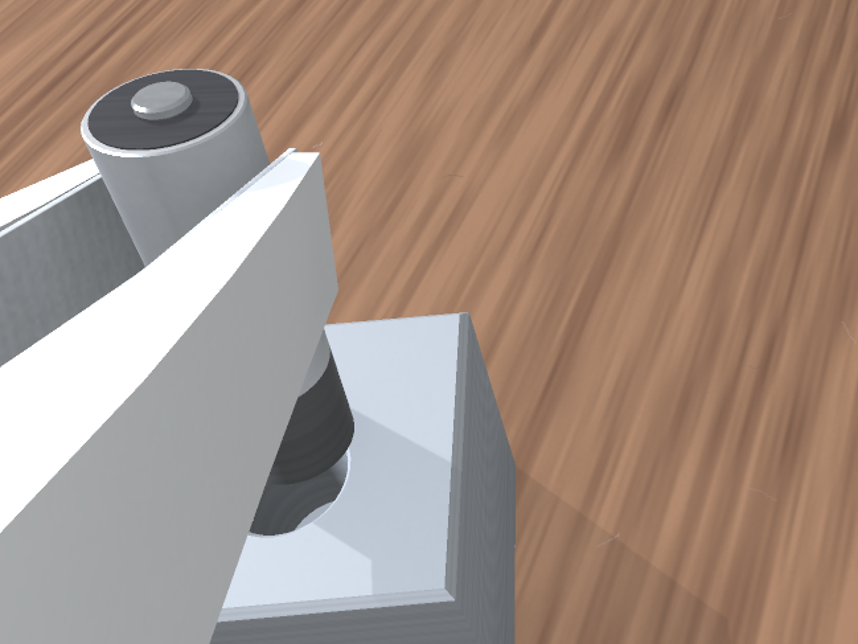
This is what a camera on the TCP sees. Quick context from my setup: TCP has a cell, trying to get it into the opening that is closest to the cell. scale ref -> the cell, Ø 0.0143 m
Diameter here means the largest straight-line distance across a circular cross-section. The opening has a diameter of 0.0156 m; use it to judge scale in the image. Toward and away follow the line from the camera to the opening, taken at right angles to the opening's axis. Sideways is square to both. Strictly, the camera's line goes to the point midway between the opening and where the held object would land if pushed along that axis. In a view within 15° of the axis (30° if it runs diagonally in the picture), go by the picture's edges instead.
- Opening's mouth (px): (284, 473)
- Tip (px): (297, 438)
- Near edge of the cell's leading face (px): (323, 474)
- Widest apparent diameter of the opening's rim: 136 px
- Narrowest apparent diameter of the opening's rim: 103 px
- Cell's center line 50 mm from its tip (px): (164, 106)
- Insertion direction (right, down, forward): [0.04, 0.64, 0.77]
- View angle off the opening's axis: 34°
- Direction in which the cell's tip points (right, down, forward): [0.00, 0.74, 0.67]
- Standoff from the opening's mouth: 1.1 mm
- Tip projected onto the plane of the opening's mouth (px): (300, 442)
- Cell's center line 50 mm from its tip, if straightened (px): (111, 156)
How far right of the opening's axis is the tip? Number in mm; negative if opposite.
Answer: 3.6
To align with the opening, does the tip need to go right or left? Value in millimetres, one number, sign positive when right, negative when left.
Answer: -3.6
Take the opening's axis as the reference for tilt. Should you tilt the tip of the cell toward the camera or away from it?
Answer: away
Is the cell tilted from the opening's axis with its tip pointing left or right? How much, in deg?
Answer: Left, 7°
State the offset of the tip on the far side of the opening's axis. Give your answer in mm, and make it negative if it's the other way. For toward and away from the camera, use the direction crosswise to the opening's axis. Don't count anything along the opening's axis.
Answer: 2.6
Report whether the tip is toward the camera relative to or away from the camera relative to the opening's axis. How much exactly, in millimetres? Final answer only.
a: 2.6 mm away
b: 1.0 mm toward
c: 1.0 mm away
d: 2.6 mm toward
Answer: a
